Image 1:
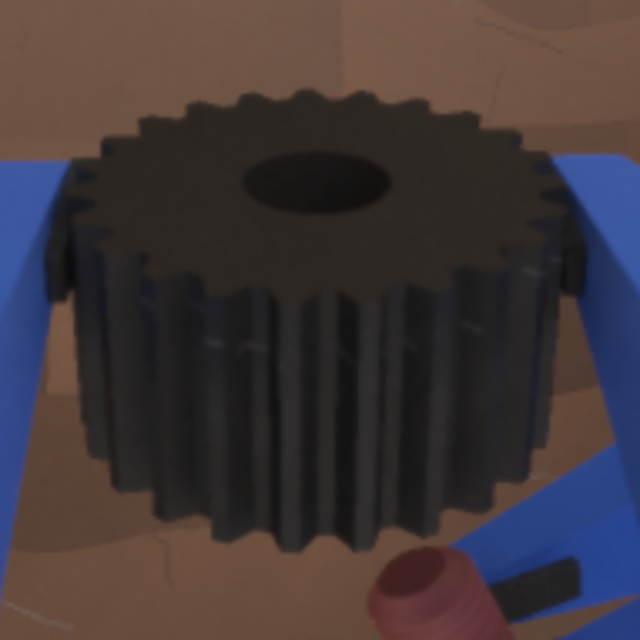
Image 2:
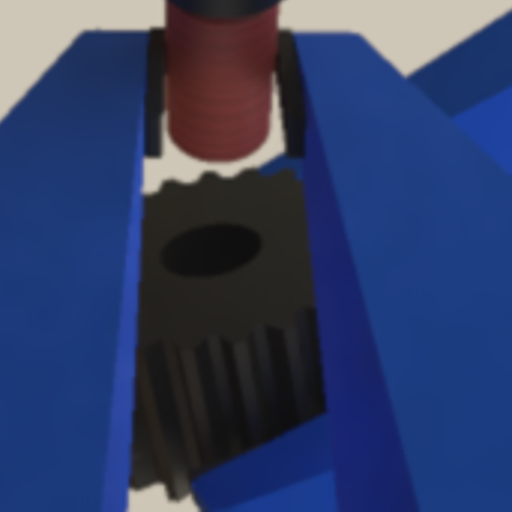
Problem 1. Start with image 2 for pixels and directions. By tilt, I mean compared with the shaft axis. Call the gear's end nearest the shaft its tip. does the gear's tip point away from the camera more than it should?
yes
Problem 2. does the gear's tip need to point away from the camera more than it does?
no
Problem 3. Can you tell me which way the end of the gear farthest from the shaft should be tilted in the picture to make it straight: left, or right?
Left
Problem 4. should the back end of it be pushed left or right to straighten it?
left
